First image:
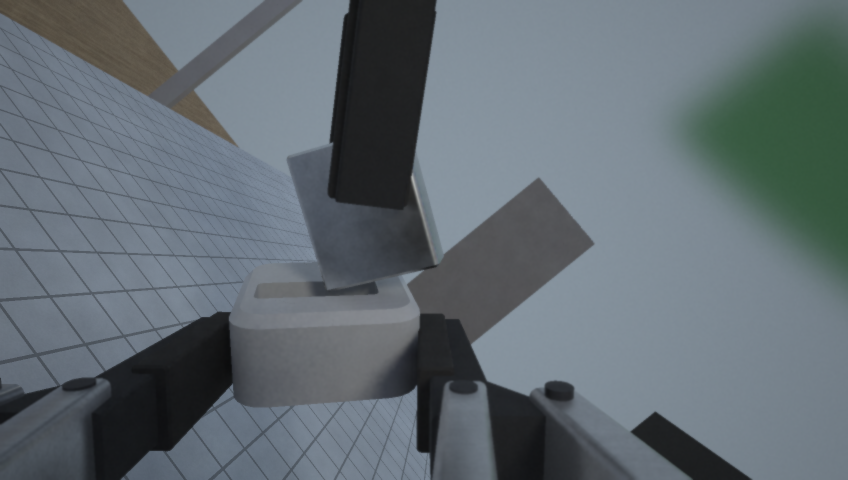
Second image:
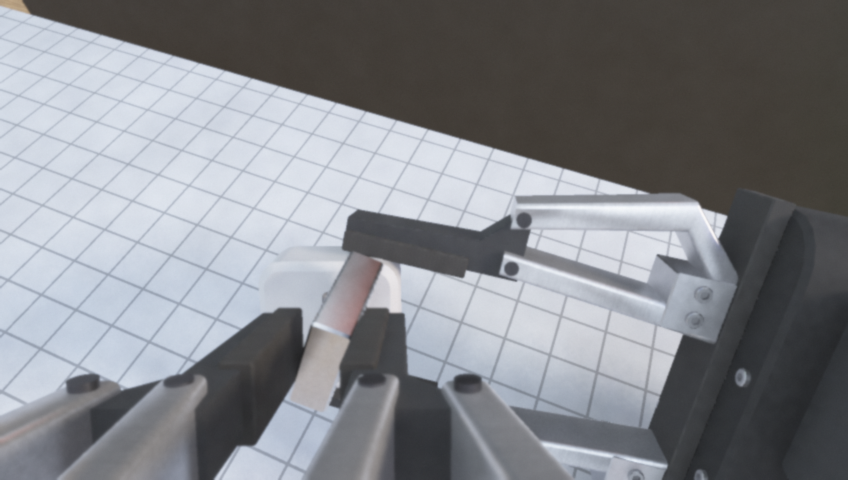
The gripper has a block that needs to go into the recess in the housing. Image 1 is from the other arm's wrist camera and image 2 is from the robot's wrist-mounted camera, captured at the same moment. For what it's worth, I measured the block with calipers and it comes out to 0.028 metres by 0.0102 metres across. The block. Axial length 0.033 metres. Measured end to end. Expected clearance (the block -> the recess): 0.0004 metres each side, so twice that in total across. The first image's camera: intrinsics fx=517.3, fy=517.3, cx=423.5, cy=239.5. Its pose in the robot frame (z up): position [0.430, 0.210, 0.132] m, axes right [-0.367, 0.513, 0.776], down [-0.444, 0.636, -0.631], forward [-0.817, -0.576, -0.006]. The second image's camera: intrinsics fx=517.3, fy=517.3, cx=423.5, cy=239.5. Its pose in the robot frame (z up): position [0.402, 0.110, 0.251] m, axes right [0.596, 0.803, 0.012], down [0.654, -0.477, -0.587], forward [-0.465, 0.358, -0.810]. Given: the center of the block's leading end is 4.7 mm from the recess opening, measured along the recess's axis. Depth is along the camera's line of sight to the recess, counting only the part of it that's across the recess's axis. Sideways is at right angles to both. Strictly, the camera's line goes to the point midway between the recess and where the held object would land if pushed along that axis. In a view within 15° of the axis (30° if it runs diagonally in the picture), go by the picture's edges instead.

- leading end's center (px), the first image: (386, 275)
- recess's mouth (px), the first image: (317, 288)
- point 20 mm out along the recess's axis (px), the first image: (316, 207)
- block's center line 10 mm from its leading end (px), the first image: (374, 234)
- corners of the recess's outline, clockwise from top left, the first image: (257, 283), (374, 279), (379, 294), (252, 298)
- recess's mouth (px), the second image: (341, 336)
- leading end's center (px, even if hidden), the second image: (354, 292)
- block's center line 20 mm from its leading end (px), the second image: (334, 337)
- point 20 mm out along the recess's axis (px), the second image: (330, 367)
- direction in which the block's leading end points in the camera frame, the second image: [0.15, -0.49, 0.86]
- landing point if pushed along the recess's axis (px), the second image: (356, 287)
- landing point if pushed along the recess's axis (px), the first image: (385, 293)

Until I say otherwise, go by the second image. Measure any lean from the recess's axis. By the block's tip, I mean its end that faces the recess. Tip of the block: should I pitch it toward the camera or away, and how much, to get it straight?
Away, 18°

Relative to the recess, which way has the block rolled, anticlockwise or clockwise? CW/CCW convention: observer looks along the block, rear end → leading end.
clockwise

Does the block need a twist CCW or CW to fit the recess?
It needs a 21° twist CCW.

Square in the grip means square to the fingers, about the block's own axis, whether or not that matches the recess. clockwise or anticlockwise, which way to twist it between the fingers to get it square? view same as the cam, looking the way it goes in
anticlockwise

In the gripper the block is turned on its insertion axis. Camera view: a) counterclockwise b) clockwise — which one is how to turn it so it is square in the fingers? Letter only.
a

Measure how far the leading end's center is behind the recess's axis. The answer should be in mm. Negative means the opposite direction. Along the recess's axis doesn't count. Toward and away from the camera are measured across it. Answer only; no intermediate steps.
-17

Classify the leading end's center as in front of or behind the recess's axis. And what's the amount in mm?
17 mm in front

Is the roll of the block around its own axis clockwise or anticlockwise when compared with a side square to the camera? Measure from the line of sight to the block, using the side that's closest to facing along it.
anticlockwise

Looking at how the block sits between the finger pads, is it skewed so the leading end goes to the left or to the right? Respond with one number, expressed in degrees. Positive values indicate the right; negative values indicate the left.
9

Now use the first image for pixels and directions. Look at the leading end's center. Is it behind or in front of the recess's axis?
in front

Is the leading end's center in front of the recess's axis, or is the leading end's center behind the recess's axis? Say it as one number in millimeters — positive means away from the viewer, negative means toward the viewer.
-4
